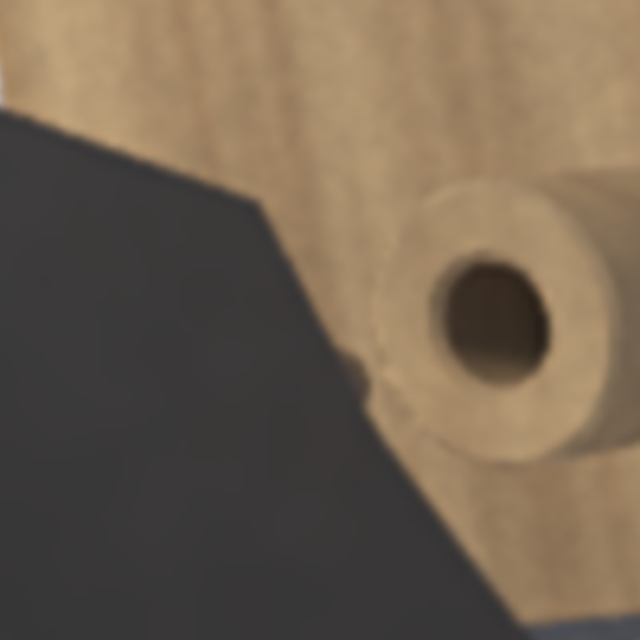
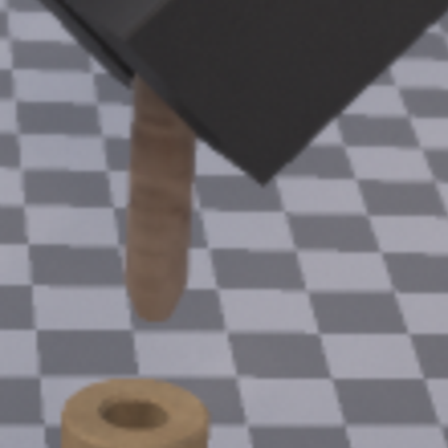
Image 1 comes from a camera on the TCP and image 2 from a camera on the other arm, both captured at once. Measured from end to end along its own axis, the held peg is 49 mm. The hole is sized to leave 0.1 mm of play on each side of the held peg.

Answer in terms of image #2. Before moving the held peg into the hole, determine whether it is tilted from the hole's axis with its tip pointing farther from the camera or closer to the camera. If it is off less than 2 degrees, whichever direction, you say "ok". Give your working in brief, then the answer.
Tip at (154, 313)
10 mm back along its center line: (160, 199)
If it were straight, that would be at (160, 199)
The difference has a component of 0.0 px farther from the camera
At about 5.62 px/mm, that's 0.0 / 5.62 = 0.0 mm
Its tail end leans asin(0.0 / 10) = 0° that way
Final answer: ok
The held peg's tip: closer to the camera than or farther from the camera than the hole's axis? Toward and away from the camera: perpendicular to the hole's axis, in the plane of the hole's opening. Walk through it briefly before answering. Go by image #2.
Image #2: tip at (154, 313), hole at (136, 411)
Image #1: tip at (340, 384), hole at (490, 325)
Let g be the gap along the axis, d the offset away from image #2's camera, and s the offset to the right in image #2
s ≈ 0.9 mm
In image #2 it looks 7.8 mm out along the axis: 0.86 g + 0.51 d = 7.8
In image #1 it looks 6.3 mm out along the axis: 0.53 g - 0.82 d - 0.23 s = 6.3
Solving: g = 10.0 mm, d = -1.5 mm
Final answer: closer
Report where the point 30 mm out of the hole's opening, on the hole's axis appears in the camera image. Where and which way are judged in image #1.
(54, 397)
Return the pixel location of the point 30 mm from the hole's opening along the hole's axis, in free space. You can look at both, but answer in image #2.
(155, 70)
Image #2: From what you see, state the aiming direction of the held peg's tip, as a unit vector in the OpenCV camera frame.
[-0.17, 0.86, 0.48]
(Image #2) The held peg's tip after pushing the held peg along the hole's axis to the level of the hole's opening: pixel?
(148, 421)
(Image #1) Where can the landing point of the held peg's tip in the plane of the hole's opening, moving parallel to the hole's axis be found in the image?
(472, 361)
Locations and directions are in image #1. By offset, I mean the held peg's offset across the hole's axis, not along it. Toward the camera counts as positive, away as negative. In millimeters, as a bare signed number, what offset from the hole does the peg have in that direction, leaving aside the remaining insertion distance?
-1.2
